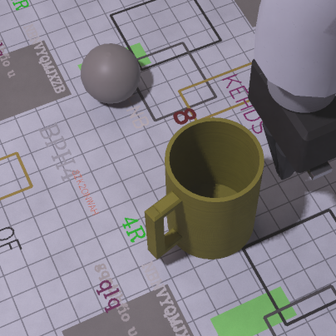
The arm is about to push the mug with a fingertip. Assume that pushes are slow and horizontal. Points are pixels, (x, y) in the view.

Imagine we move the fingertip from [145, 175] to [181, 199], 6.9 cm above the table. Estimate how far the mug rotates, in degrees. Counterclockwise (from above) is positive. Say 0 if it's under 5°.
29
